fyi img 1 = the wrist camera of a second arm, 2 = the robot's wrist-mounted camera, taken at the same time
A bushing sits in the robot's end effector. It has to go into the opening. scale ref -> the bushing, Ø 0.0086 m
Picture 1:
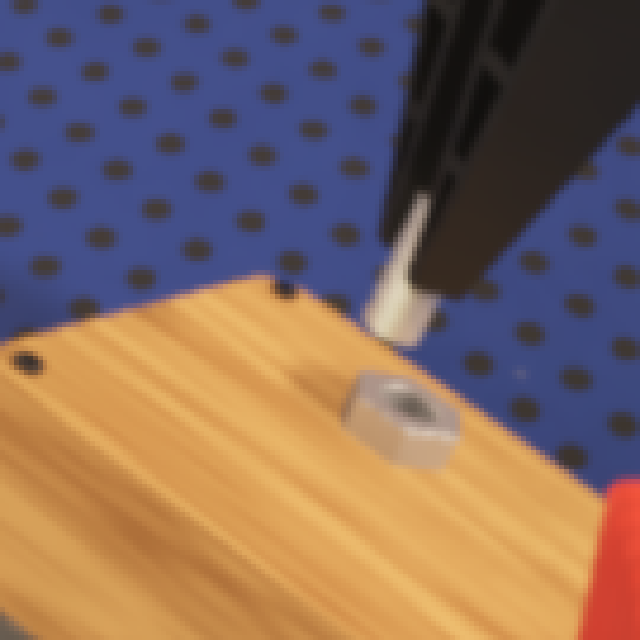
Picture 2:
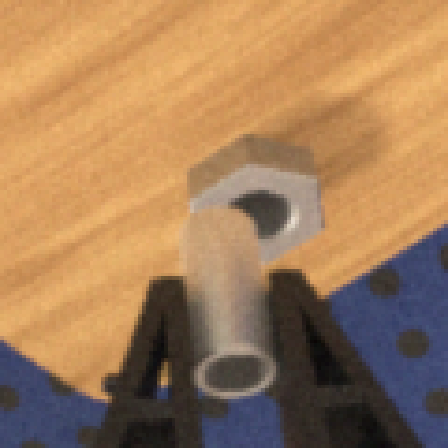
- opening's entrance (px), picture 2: [258, 218]
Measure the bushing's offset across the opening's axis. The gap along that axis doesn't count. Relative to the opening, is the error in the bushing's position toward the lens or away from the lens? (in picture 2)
Toward the lens
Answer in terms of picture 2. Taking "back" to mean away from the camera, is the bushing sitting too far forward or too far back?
too far forward
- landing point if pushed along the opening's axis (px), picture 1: [350, 410]
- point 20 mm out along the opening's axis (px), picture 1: [466, 288]
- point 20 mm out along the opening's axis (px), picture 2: [279, 337]
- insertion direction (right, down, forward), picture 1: [-0.34, 0.74, 0.58]
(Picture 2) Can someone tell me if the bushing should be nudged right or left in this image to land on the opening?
It should be nudged right.
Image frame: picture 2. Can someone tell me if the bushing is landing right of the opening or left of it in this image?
It's landing left of it.
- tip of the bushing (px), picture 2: [216, 233]
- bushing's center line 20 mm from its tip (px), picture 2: [235, 371]
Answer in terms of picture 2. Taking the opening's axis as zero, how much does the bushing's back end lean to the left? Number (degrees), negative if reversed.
0.0
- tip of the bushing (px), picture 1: [390, 328]
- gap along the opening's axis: 14.1 mm
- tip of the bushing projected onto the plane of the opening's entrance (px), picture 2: [206, 150]
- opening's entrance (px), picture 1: [409, 402]
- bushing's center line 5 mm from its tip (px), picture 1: [404, 298]
